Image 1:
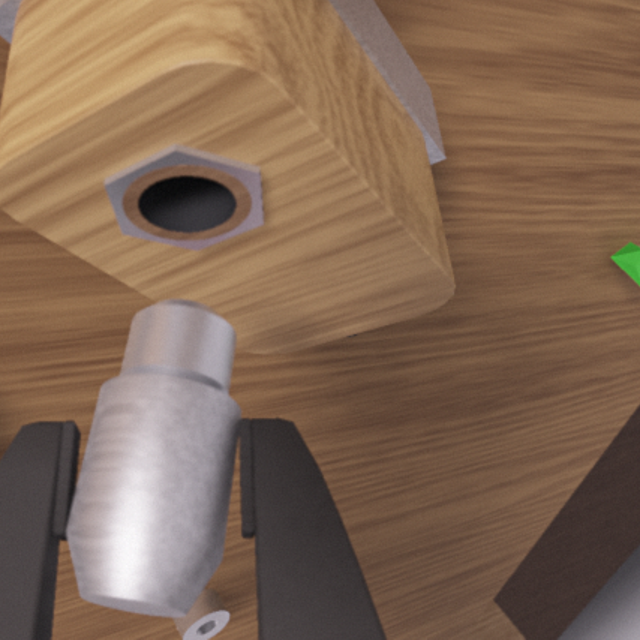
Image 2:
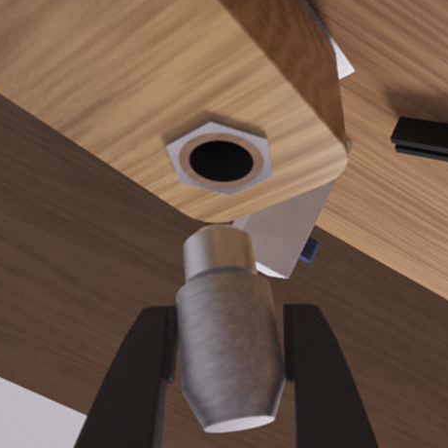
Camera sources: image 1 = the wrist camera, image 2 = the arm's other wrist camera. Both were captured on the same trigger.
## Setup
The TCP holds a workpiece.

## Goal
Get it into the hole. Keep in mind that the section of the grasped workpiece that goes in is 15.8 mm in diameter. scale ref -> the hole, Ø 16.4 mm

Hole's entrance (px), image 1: (187, 205)
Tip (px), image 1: (186, 317)
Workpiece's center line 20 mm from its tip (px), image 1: (163, 445)
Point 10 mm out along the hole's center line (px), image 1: (187, 257)
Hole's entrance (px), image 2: (221, 162)
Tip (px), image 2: (216, 236)
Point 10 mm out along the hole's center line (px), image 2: (219, 194)
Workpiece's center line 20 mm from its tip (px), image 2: (226, 319)
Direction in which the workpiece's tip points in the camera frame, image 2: [-0.15, -0.84, 0.52]
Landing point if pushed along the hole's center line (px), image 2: (221, 164)
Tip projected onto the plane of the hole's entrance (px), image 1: (186, 202)

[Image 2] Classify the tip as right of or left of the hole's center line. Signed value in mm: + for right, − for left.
0.2

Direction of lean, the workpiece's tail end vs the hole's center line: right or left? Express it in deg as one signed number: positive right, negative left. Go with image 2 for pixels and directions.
10

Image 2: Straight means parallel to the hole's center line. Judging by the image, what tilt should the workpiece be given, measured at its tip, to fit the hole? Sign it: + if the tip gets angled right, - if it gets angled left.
10°

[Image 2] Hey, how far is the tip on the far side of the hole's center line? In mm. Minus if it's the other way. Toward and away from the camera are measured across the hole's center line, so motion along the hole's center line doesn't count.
1.0

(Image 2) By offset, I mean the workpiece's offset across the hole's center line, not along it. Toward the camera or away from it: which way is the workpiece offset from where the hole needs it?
Away

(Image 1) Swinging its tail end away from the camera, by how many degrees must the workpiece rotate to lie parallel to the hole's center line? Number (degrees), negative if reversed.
1

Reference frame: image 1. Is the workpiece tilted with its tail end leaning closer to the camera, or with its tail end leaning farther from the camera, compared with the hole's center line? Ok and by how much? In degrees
1° closer
